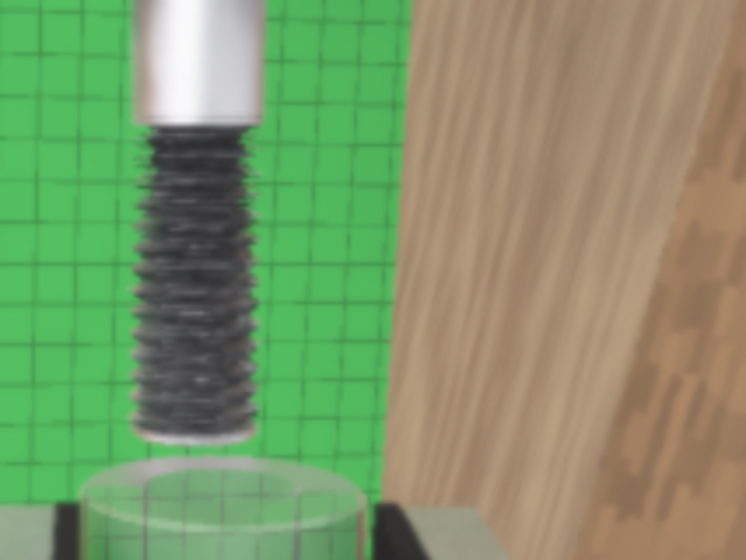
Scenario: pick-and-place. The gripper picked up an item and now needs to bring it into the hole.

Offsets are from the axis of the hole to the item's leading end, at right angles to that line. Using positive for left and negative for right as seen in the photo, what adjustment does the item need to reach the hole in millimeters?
-2 mm
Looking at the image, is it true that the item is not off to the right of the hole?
Yes
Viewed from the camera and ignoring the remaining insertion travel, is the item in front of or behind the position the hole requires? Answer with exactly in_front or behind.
behind
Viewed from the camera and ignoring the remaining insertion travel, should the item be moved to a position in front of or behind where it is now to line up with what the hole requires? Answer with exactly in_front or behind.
in_front
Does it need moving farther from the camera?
No.
